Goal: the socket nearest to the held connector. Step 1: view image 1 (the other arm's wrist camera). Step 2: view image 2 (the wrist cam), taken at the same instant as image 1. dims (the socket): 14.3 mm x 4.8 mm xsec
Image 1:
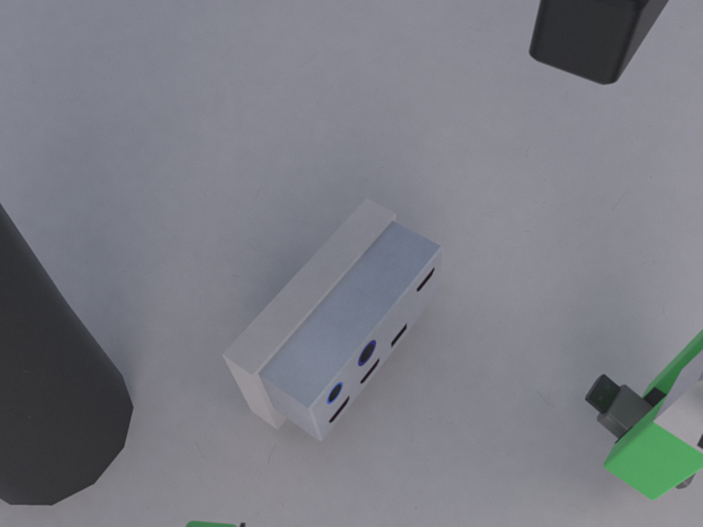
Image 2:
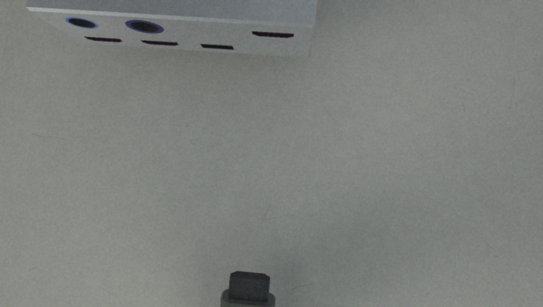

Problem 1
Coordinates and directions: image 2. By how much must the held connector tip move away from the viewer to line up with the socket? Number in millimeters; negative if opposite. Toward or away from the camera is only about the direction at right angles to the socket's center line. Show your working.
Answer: Image 2: tip at (250, 275), socket at (272, 34)
Image 1: tip at (593, 386), socket at (425, 280)
Let g be the gap along the axis, d the offset away from image 2's camera, and s the offset to the right in image 2
s ≈ -1.2 mm
In image 2 it looks 81.7 mm out along the axis: 0.95 g + 0.32 d = 81.7
In image 1 it looks 5.4 mm across the axis (down is positive): 0.55 d - 0.83 s = 5.4
Solving: g = 83.3 mm, d = 8.0 mm
=> -8.0
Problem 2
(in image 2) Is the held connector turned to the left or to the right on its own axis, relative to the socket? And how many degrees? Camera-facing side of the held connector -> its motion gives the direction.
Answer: right, 3 degrees
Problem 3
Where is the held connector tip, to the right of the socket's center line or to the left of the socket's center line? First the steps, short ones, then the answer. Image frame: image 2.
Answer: Tip at (250, 275), socket at (272, 34)
Gap along the axis ≈ 83.6 mm
Pushed straight in, it lands at (269, 41)
Its miss has a component of 3.3 px to the left
Scale that way ≈ 2.83 px/mm
Offset = 3.3 / 2.83 = 1.2 mm
=> left
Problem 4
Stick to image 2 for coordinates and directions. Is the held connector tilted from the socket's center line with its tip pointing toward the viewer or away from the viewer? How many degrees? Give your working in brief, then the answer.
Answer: If it were straight, the held connector would be seen about 103° from end-on
It's seen about 124° from end-on
Its back end leans 124 - 103 = 21° away from the viewer, so its tip points toward the viewer
=> toward, 21 degrees
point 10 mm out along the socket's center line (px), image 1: (444, 290)
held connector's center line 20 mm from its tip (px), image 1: (631, 419)
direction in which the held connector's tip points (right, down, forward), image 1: [-0.75, -0.65, 0.11]
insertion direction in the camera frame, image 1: [-0.79, -0.45, 0.42]
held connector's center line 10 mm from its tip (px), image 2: (248, 299)
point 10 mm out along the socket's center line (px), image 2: (270, 63)
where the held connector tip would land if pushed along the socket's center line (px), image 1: (423, 292)
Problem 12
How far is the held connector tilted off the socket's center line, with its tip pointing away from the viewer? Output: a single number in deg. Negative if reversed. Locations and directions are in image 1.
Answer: -18
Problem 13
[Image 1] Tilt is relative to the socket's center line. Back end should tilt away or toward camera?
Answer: toward
